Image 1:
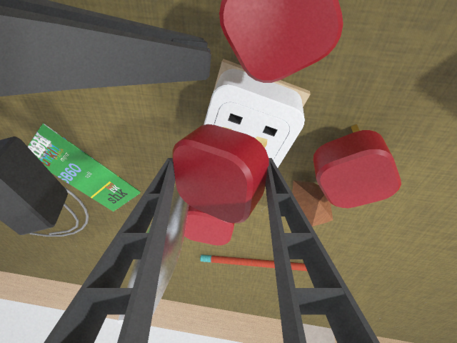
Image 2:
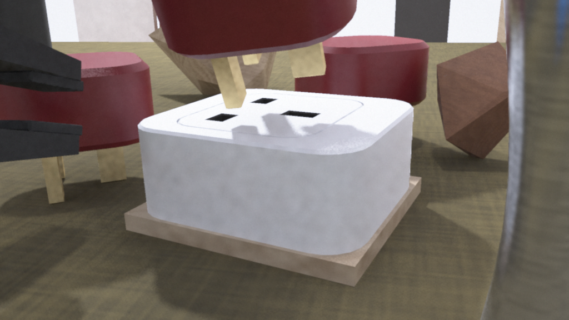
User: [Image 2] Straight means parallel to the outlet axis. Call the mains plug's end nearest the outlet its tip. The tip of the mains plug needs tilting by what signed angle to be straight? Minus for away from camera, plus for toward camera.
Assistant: +19°
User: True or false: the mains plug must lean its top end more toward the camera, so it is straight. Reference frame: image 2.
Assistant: False
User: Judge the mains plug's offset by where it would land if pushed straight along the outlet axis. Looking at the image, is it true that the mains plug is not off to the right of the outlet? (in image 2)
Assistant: No
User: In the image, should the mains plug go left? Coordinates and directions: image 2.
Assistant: Yes
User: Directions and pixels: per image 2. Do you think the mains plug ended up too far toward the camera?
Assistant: Yes
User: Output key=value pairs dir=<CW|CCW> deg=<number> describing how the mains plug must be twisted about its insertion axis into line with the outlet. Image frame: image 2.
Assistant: dir=CW deg=17
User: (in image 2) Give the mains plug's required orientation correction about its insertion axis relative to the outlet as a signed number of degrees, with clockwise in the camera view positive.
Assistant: 17°
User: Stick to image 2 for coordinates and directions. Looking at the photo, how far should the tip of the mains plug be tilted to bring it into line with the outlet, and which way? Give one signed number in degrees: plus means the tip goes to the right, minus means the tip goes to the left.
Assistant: -10°
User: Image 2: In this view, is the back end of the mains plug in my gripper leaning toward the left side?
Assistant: Yes
